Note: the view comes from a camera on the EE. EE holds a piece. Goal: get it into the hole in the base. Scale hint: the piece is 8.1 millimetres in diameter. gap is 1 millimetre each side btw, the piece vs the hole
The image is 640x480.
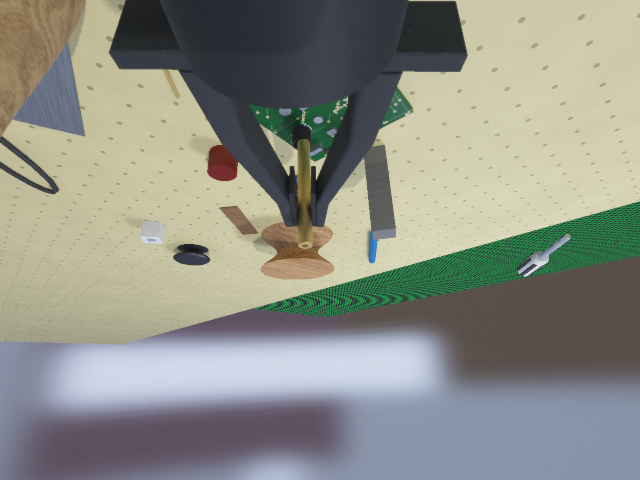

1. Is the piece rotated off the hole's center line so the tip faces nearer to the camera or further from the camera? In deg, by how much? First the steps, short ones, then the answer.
Tip at (303, 143)
50 mm back along its center line: (304, 207)
If it were straight, that would be at (305, 211)
The difference has a component of 3.3 px nearer to the camera
At about 0.76 px/mm, that's 3.3 / 0.76 = 4.3 mm
Its back end leans asin(4.3 / 50) = 5° that way, so its tip points further from the camera
Answer: further, 5°

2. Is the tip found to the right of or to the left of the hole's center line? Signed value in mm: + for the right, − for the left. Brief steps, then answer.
Tip at (303, 143), hole at (301, 144)
Gap along the axis ≈ 1.7 mm
Pushed straight in, it lands at (303, 141)
Its miss has a component of 2.0 px to the right
Scale that way ≈ 1.51 px/mm
Offset = 2.0 / 1.51 = 1.3 mm
Answer: 1.3

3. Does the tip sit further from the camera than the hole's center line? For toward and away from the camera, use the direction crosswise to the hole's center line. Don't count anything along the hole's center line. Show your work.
Tip at (303, 143), hole at (301, 144)
Gap along the axis ≈ 1.7 mm
Pushed straight in, it lands at (303, 141)
Its miss has a component of 3.7 px nearer to the camera
Scale that way ≈ 0.96 px/mm
Offset = 3.7 / 0.96 = 3.9 mm
Answer: no

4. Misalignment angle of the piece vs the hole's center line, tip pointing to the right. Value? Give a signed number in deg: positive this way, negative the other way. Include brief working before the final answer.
Tip at (303, 143)
50 mm back along its center line: (304, 207)
If it were straight, that would be at (305, 211)
The difference has a component of 0.3 px to the left
At about 1.68 px/mm, that's 0.3 / 1.68 = 0.2 mm
Its back end leans asin(0.2 / 50) = 0° that way
Answer: 0

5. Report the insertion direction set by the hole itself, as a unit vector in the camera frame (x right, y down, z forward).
[-0.04, -0.93, 0.37]

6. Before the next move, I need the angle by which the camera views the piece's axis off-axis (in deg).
47°

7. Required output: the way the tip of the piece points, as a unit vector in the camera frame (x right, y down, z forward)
[-0.04, -0.89, 0.45]

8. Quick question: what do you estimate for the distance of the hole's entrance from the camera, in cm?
23.3 cm
